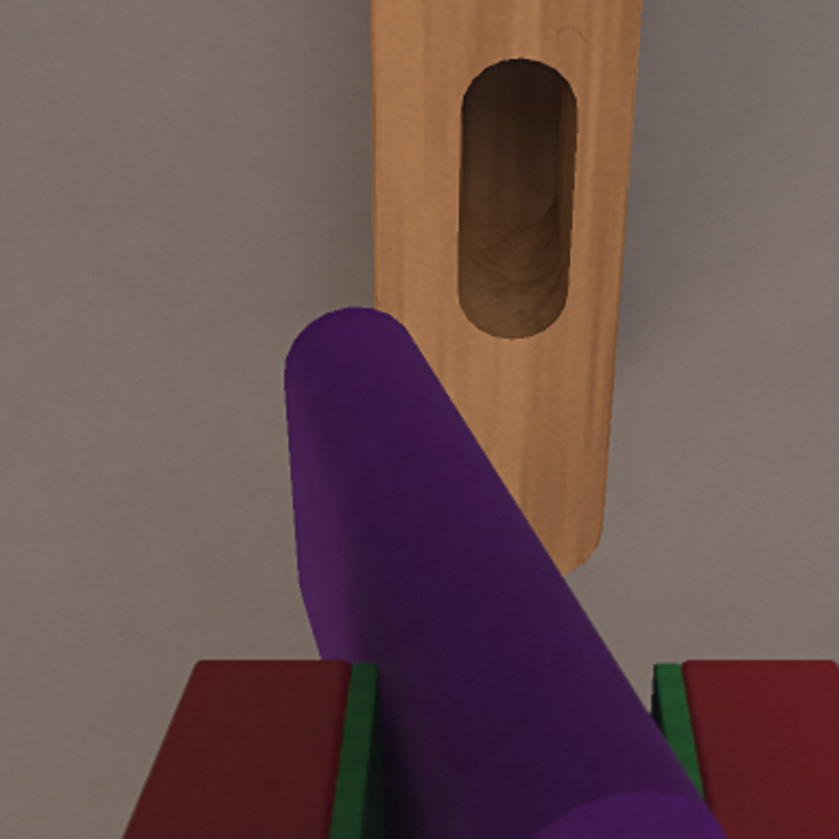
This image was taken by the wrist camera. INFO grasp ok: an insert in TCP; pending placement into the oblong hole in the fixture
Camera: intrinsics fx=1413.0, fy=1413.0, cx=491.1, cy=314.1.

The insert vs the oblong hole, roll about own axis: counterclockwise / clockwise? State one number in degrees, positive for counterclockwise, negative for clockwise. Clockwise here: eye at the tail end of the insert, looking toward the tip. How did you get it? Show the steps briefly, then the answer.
Across its tip, its midline runs from [291, 483] to [422, 465]
Matched to the oblong hole, that would run from [291, 482] to [422, 466]
So it's rolled about 2° counterclockwise
Answer: +2
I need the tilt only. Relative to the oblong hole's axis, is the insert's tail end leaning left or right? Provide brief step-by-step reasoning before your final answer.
Tip at [357, 474]
30 mm back along its center line: [456, 702]
If it were straight, that would be at [314, 755]
The difference has a component of 138.1 px right
At about 17.05 px/mm, that's 138.1 / 17.05 = 8.1 mm
Its tail end leans asin(8.1 / 30) = 16° that way, so its tip points left
Answer: right
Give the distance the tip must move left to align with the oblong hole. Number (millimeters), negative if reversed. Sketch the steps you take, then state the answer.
Tip at [357, 474], oblong hole at [515, 205]
Gap along the axis ≈ 29.3 mm
Pushed straight in, it lands at [383, 306]
Its miss has a component of 125.4 px left
Scale that way ≈ 10.58 px/mm
Offset = 125.4 / 10.58 = 11.9 mm
Answer: -11.9
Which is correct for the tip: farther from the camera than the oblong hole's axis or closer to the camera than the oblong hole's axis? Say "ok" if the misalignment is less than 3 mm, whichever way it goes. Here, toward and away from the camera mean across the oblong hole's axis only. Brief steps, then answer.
Tip at [357, 474], oblong hole at [515, 205]
Gap along the axis ≈ 29.3 mm
Pushed straight in, it lands at [383, 306]
Its miss has a component of 110.1 px farther from the camera
Scale that way ≈ 9.63 px/mm
Offset = 110.1 / 9.63 = 11.4 mm
Answer: farther
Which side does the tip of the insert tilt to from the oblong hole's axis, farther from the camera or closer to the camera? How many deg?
7° farther
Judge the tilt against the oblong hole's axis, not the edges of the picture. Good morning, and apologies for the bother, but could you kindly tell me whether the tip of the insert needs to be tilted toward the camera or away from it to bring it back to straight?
Toward
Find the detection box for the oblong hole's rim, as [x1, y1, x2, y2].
[457, 60, 577, 337]
